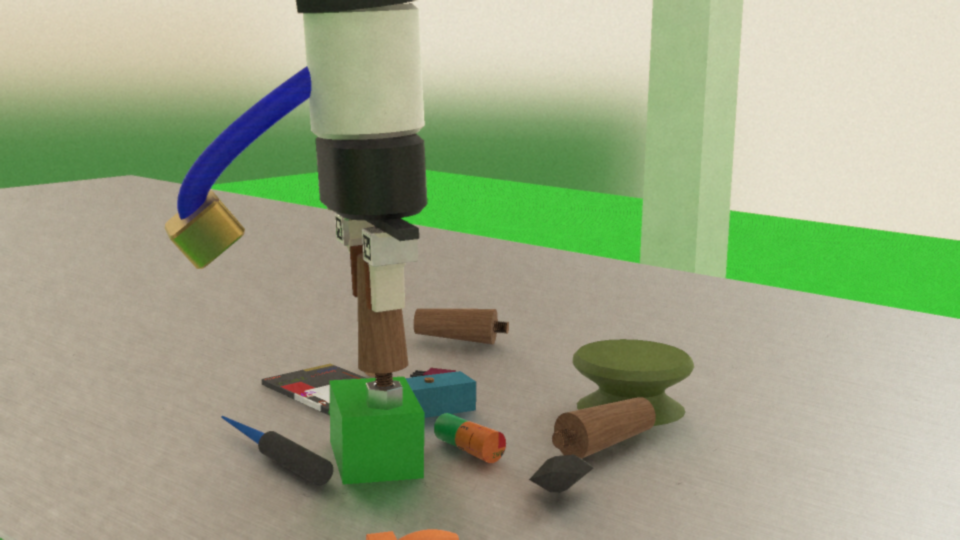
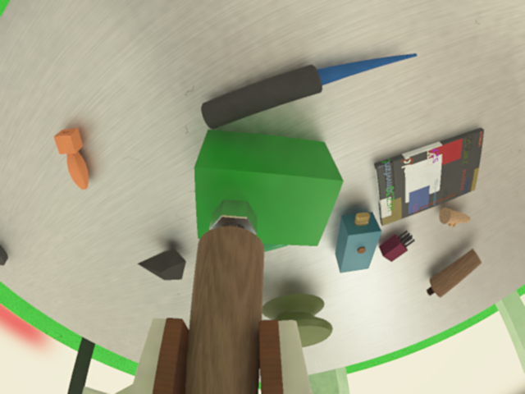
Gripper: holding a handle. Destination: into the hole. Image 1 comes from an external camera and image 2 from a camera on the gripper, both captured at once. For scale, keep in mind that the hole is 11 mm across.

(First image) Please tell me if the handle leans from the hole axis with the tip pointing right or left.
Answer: right
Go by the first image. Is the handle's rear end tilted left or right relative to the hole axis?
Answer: left
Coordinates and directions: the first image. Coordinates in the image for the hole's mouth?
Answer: (384, 384)
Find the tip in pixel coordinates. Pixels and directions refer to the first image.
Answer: (384, 384)
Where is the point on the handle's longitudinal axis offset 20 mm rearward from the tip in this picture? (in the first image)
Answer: (382, 349)
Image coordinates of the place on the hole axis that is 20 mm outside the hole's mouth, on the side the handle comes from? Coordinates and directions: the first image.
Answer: (384, 349)
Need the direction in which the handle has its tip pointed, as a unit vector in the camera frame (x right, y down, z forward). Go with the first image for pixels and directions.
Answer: [0.04, 0.97, 0.24]
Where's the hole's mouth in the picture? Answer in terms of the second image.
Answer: (233, 232)
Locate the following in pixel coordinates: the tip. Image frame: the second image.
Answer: (232, 232)
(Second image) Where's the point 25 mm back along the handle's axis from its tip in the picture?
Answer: (228, 278)
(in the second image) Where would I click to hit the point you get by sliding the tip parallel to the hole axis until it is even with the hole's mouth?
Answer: (232, 232)
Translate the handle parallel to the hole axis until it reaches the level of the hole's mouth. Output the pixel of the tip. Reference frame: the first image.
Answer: (384, 384)
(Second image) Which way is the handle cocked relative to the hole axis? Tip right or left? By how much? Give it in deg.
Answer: 0°
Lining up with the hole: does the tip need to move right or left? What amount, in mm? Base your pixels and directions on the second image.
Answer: 0.3 mm right
